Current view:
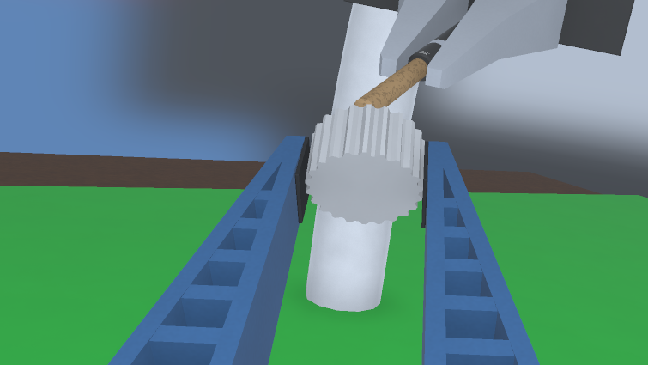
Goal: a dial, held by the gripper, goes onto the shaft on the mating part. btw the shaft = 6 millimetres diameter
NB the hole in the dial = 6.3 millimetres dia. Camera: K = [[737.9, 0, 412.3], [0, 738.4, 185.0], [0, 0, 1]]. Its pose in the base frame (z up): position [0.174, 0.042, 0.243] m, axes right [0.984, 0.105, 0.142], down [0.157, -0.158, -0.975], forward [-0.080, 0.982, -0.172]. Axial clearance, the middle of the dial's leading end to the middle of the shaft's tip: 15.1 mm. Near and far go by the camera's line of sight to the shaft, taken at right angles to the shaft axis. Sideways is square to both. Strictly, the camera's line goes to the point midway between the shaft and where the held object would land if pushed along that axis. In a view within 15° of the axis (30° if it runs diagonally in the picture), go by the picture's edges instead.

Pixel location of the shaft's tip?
(362, 110)
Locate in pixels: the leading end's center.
(368, 143)
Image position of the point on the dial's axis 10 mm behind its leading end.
(365, 177)
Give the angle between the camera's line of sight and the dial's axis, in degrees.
49
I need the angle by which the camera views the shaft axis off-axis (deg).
34
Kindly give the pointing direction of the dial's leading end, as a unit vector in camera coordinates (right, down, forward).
[0.04, -0.79, 0.61]
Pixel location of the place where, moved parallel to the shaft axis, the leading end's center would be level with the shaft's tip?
(395, 120)
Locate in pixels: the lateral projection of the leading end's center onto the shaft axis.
(334, 132)
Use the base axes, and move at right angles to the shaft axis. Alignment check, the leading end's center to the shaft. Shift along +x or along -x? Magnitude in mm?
8.8 mm -x
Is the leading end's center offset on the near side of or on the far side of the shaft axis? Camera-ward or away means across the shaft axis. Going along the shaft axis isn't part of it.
near side
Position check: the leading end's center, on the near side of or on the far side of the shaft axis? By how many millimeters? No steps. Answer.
5.8 mm to the near side
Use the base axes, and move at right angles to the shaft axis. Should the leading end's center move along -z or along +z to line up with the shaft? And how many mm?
1.0 mm +z
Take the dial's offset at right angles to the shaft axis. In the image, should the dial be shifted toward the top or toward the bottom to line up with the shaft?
Toward the top
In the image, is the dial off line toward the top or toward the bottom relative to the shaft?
Toward the bottom
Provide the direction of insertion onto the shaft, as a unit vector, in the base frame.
[0.25, 0.91, 0.32]
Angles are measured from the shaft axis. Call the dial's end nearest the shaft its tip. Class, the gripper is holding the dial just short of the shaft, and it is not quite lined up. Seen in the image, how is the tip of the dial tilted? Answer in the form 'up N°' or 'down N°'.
up 32°
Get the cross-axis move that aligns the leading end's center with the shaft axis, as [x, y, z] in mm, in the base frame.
[-8.8, 2.0, 1.0]
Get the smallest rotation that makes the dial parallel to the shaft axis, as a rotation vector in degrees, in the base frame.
[-23, 13, -19]
